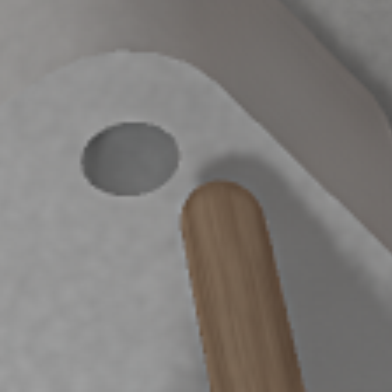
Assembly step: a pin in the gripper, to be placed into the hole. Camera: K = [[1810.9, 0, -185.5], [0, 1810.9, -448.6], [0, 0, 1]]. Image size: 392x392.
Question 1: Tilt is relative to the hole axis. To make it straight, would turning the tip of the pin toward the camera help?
No
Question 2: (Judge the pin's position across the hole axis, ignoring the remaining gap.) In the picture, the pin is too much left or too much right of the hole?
Too much right
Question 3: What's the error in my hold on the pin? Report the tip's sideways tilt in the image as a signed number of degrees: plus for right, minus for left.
3°
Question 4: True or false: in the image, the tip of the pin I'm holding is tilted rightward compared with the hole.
True
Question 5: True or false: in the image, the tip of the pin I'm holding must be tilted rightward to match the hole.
False
